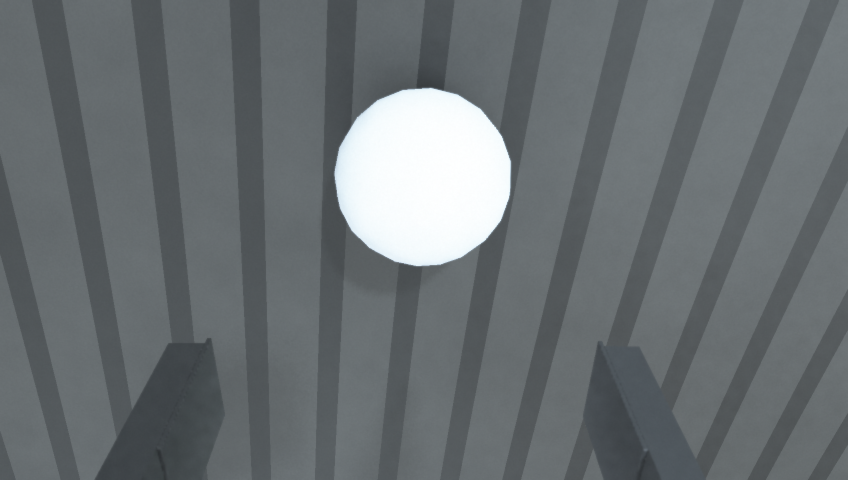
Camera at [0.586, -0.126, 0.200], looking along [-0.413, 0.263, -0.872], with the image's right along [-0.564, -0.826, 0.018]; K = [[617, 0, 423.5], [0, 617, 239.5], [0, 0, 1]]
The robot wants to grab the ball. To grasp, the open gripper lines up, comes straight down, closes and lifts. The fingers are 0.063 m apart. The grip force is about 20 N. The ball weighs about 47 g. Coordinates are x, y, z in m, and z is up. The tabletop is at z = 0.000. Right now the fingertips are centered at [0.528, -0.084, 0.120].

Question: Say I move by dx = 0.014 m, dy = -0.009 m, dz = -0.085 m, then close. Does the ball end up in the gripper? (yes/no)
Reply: no

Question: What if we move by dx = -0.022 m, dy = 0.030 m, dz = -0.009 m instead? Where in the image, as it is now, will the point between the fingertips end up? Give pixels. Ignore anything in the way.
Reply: [350, 477]

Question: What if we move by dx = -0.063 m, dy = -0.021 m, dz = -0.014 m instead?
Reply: [648, 469]

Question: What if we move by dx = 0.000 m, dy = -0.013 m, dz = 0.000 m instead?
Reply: [473, 344]

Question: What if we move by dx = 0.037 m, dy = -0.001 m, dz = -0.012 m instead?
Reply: [280, 185]
